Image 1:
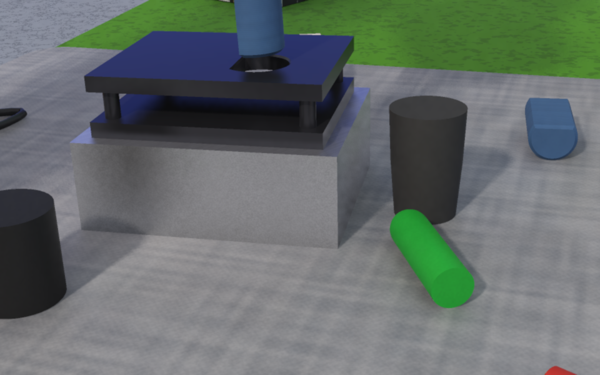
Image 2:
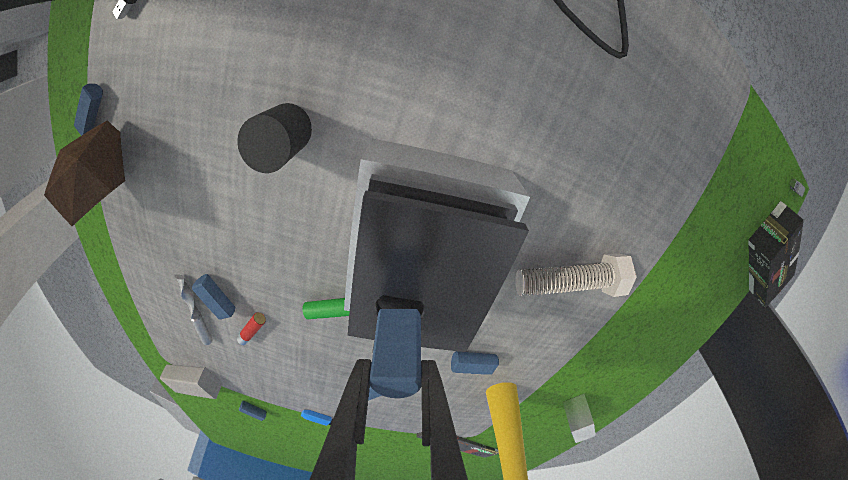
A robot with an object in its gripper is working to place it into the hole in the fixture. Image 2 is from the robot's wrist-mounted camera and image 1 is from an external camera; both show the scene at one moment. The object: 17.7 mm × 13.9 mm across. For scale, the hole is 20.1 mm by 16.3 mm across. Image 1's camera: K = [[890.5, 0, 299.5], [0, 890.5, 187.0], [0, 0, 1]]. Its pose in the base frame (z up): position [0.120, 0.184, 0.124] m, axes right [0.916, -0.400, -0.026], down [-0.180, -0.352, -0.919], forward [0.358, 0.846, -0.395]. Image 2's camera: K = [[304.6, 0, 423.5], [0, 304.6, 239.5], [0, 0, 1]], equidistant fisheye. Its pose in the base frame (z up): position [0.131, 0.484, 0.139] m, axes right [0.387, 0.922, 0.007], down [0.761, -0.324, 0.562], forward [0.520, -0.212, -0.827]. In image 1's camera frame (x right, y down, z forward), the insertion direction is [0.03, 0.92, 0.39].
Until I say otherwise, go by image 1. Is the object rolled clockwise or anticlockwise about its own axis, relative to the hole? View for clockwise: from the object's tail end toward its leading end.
anticlockwise
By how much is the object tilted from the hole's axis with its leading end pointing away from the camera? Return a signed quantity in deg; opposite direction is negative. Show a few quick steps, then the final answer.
Leading end at (256, 51)
10 mm back along its center line: (254, 19)
If it were straight, that would be at (255, 19)
The difference has a component of 0.1 px further from the camera
At about 0.72 px/mm, that's 0.1 / 0.72 = 0.1 mm
Its tail end leans asin(0.1 / 10) = 1° that way, so its leading end points nearer to the camera
Answer: -1
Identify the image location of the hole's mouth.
(257, 62)
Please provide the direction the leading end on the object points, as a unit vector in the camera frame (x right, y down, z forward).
[0.07, 0.92, 0.39]
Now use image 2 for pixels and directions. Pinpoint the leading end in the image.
(399, 315)
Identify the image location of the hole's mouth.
(399, 309)
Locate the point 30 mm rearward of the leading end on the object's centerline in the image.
(395, 376)
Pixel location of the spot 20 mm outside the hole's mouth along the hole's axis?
(397, 347)
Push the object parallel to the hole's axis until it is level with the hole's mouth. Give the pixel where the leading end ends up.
(399, 309)
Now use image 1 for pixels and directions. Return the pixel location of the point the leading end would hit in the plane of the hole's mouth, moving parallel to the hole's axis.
(257, 62)
